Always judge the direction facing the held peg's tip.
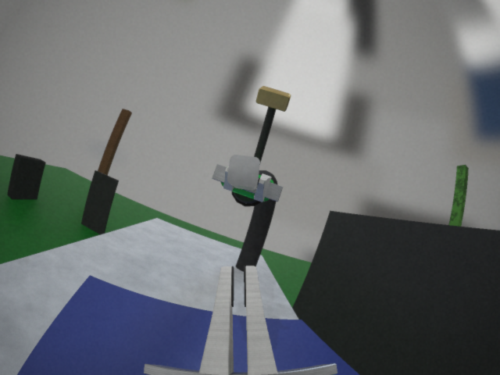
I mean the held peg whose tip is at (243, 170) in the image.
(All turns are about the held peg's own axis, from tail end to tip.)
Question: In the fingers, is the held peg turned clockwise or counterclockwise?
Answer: Counterclockwise
